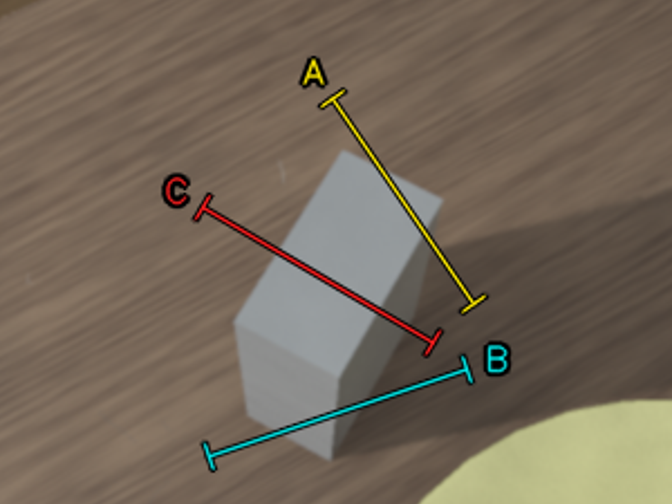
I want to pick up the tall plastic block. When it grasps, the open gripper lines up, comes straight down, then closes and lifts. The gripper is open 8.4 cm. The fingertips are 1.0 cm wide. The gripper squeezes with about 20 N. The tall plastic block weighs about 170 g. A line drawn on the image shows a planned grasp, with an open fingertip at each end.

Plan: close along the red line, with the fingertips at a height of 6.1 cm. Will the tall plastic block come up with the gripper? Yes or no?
Yes
